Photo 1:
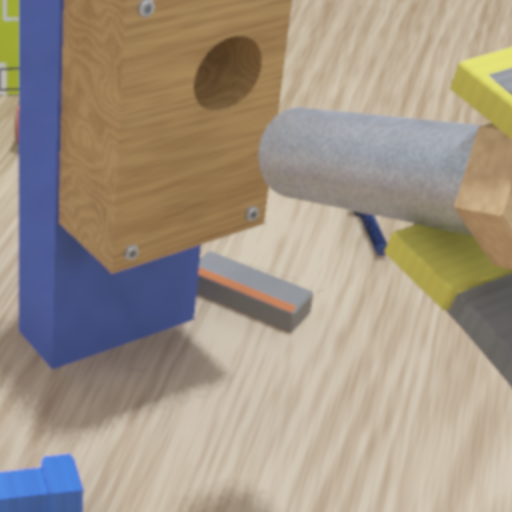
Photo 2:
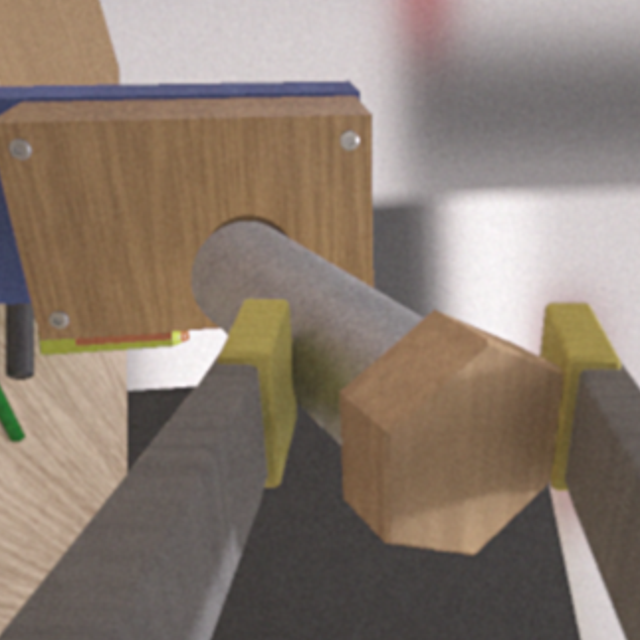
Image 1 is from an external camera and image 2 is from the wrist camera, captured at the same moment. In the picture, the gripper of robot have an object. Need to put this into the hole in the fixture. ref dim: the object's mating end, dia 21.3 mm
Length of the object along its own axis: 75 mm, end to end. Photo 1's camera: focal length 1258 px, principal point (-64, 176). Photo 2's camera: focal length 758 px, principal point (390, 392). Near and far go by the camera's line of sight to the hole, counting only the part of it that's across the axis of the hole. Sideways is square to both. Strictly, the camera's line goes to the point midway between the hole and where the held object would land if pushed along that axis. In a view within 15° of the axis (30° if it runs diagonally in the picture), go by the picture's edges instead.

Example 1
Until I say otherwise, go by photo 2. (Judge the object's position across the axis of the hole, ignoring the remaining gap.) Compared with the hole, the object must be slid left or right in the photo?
Right

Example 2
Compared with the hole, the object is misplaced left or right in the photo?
Left

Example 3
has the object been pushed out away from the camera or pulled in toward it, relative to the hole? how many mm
pulled in toward the camera, 9.9 mm

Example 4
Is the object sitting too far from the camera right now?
No

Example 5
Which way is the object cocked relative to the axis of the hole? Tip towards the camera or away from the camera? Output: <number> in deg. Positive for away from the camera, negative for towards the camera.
3

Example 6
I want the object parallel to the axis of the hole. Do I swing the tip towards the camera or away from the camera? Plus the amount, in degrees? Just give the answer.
3° towards

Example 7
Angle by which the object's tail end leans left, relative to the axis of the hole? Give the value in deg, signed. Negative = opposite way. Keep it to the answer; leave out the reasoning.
-22

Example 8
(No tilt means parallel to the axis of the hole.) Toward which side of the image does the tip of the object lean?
Left
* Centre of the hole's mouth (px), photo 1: (228, 74)
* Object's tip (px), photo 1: (296, 152)
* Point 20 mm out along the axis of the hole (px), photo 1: (277, 106)
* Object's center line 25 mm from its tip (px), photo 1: (370, 164)
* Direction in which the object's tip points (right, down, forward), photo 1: [-0.37, -0.11, 0.92]
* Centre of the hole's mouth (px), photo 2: (250, 258)
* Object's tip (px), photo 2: (244, 276)
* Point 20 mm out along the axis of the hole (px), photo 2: (250, 287)
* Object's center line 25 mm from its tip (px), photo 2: (300, 318)
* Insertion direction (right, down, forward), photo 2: [-0.17, -0.48, 0.86]
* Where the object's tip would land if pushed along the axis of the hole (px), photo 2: (244, 218)
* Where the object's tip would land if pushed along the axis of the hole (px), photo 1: (196, 84)
